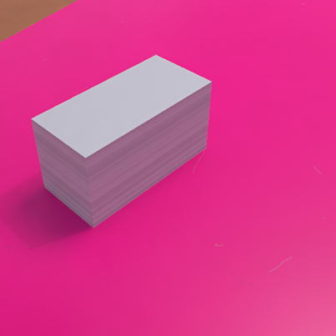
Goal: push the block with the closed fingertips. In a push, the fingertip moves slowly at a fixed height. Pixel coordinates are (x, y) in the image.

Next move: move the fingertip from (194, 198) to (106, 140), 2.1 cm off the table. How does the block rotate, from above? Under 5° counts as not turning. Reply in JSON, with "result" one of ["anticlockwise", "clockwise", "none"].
{"result": "clockwise"}
